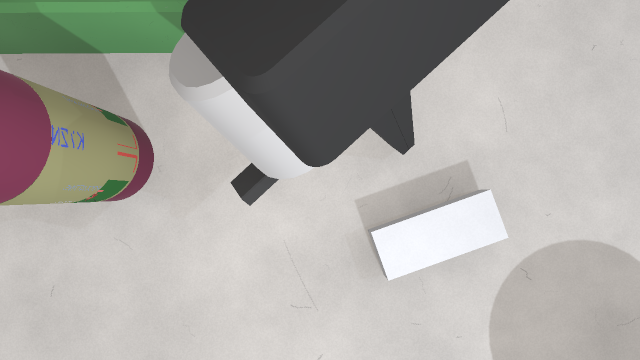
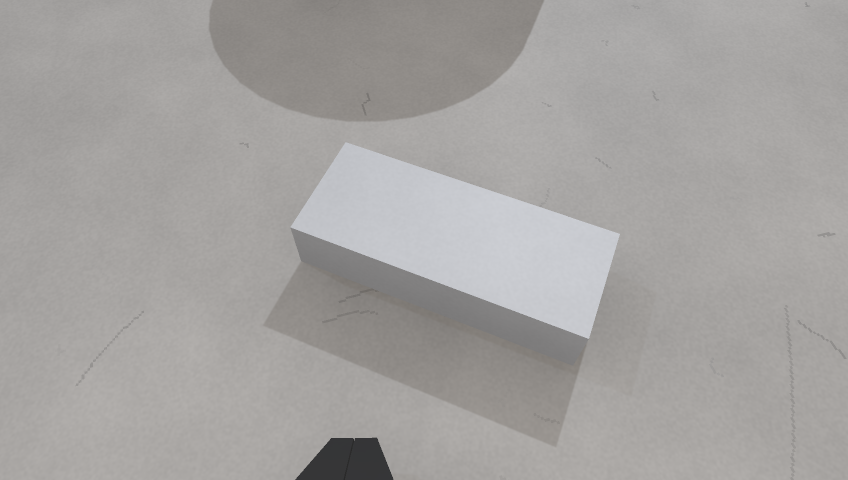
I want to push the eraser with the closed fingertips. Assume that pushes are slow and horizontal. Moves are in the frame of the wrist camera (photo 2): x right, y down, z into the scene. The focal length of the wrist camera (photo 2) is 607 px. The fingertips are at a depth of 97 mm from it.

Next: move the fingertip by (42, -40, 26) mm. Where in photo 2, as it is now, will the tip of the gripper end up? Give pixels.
(575, 220)

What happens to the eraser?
It slides, and turns counterclockwise by about 45° (seen from above).
